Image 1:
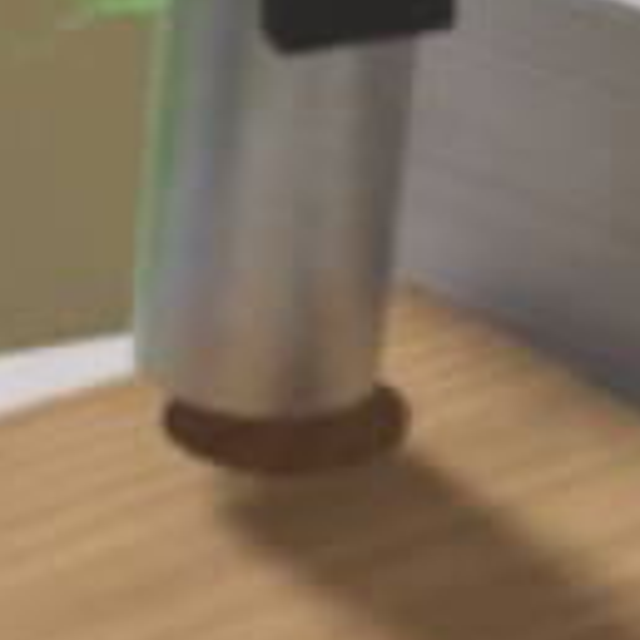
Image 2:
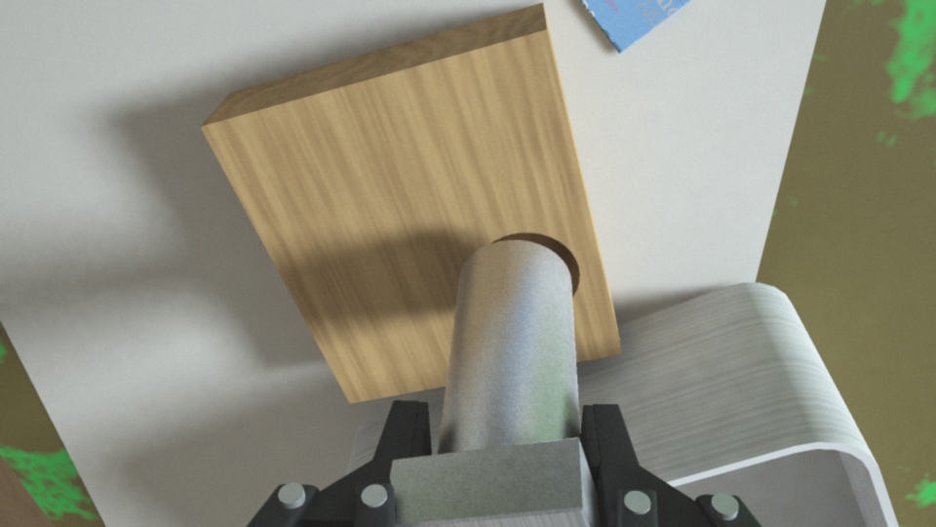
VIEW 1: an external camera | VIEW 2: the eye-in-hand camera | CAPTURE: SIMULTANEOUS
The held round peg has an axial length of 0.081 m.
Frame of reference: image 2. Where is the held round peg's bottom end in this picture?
(515, 284)
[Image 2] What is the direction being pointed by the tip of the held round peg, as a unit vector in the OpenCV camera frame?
[0.07, -0.63, 0.77]
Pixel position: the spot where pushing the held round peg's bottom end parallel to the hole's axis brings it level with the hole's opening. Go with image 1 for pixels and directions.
(255, 435)
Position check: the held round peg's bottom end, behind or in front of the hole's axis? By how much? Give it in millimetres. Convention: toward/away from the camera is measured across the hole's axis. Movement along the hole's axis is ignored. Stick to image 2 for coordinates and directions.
In front, 5 mm
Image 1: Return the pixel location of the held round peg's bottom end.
(255, 360)
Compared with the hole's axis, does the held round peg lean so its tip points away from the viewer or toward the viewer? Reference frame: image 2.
Toward
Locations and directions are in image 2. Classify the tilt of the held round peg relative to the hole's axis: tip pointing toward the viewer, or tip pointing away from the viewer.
Toward
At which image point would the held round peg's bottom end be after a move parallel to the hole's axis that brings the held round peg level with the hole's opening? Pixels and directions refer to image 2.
(514, 262)
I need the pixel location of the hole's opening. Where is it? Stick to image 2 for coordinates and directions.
(525, 278)
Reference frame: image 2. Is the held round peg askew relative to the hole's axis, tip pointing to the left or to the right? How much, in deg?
Right, 2°
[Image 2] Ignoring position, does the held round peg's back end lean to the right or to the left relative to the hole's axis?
Left
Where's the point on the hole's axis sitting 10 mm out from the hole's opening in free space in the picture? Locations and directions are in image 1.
(287, 343)
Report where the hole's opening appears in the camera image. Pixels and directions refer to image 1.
(287, 417)
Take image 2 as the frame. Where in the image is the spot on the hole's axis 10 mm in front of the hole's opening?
(526, 299)
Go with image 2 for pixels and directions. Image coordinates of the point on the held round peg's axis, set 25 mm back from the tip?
(512, 351)
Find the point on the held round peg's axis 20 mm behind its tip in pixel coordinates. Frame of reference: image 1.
(270, 208)
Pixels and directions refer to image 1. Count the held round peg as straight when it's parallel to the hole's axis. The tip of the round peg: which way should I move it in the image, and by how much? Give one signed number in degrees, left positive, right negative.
-5°
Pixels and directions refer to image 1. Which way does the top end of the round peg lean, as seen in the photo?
Right
